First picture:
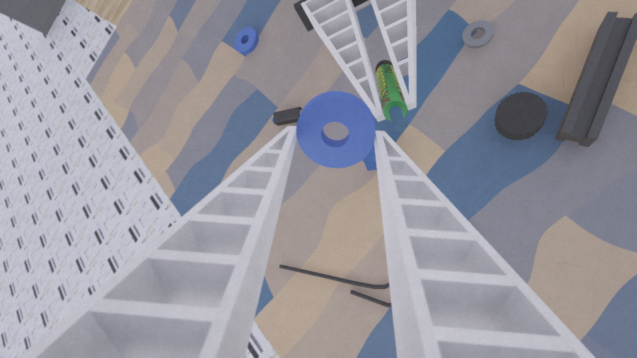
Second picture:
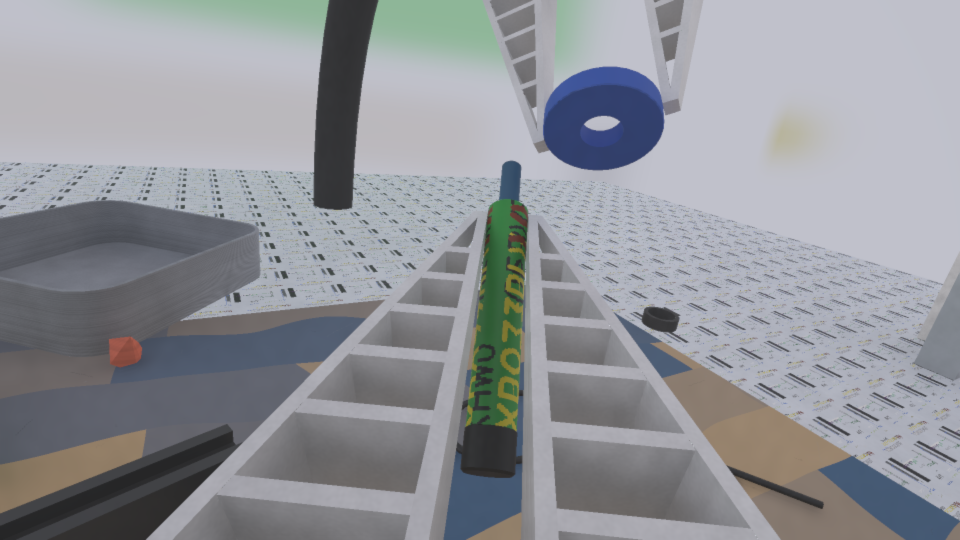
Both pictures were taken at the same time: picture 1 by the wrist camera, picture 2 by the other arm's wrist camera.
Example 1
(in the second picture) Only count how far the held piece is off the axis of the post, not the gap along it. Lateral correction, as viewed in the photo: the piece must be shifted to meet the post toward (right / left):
Left

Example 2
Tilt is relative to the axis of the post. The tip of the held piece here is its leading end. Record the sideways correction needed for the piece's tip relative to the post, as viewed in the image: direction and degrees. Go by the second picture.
Right, 2.1°

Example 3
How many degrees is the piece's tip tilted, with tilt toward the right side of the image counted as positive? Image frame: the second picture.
-2.1°

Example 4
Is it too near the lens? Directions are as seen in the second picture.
Yes

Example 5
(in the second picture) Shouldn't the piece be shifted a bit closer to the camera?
No

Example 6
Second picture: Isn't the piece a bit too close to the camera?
Yes
